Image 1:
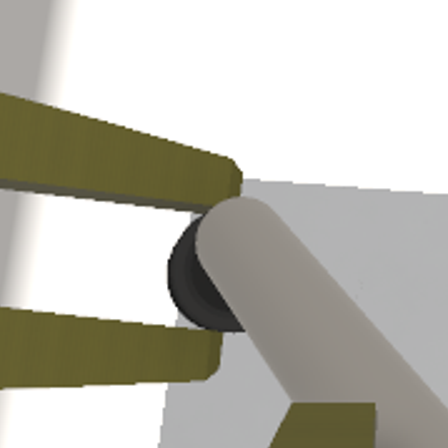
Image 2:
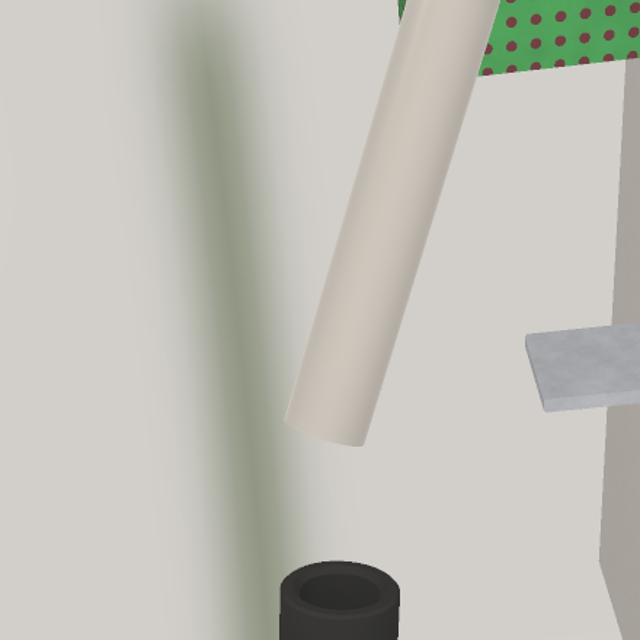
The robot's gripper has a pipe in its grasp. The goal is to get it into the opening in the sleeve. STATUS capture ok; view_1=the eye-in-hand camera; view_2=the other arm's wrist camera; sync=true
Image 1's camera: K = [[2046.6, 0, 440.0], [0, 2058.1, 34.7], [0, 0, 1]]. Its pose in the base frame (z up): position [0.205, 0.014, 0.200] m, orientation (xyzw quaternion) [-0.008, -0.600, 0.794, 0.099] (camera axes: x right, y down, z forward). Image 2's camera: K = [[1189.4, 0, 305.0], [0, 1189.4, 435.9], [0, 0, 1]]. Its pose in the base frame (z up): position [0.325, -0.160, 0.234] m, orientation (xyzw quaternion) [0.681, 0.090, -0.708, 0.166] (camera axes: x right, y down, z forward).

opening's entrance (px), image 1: (233, 269)
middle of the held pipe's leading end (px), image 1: (240, 240)
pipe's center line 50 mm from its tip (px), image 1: (349, 383)
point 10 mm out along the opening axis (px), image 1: (238, 266)
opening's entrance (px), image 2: (340, 586)
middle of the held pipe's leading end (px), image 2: (324, 432)
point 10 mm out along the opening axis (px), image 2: (342, 513)
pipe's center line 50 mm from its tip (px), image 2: (452, 4)
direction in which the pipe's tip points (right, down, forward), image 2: [-0.28, 0.94, 0.18]
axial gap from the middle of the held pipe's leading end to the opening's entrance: 21 mm
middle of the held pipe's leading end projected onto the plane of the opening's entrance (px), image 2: (320, 589)
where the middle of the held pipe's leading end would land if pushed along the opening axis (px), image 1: (230, 248)
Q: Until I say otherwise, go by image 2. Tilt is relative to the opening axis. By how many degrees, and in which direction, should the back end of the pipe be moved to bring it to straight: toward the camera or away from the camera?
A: 10.6°, toward the camera
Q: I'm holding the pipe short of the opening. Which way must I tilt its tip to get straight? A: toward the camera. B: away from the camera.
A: B
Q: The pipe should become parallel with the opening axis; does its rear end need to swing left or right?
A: left
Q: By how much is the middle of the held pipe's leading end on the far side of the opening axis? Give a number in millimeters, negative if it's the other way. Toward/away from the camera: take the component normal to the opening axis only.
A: -1
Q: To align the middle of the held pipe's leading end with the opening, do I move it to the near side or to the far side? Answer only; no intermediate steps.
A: far side
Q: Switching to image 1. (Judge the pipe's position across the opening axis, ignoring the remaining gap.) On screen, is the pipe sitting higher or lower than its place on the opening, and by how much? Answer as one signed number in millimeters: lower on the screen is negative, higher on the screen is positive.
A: +2 mm
